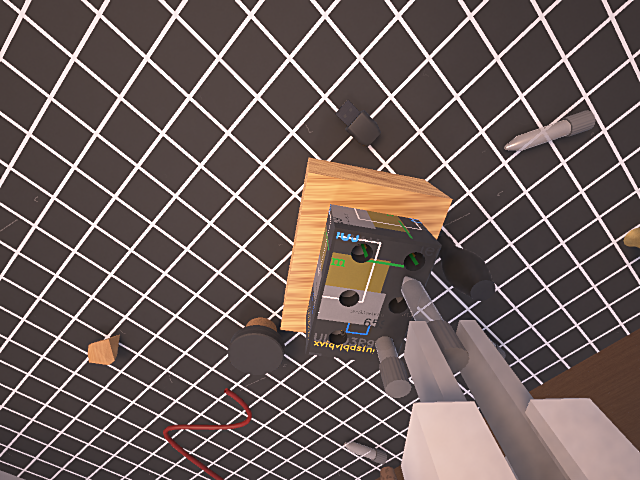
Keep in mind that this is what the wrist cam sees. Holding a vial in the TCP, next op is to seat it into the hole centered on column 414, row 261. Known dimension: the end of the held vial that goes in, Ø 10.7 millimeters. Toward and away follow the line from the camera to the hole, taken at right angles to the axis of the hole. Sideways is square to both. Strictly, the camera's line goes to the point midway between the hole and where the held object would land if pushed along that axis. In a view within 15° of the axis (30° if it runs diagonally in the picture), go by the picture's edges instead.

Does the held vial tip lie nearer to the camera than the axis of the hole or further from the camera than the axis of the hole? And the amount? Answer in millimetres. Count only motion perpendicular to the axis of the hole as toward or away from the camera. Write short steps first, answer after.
Tip at (406, 278), hole at (414, 261)
Gap along the axis ≈ 1.1 mm
Pushed straight in, it lands at (405, 277)
Its miss has a component of 9.5 px further from the camera
Scale that way ≈ 1.6 px/mm
Offset = 9.5 / 1.6 = 5.9 mm
Final answer: Further, 5.9 mm
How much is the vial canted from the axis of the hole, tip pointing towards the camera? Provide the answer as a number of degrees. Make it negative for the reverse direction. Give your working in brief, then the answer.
Tip at (406, 278)
50 mm back along its center line: (444, 349)
If it were straight, that would be at (444, 349)
The difference has a component of 0.0 px further from the camera
At about 1.93 px/mm, that's 0.0 / 1.93 = 0.0 mm
Its tail end leans asin(0.0 / 50) = 0° that way
Final answer: 0
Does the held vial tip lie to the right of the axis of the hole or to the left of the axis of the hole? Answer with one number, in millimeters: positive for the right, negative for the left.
-8.0
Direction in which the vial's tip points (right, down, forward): [-0.03, -0.42, 0.91]
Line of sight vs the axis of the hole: 34°
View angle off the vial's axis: 36°
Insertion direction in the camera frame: [-0.03, -0.42, 0.91]
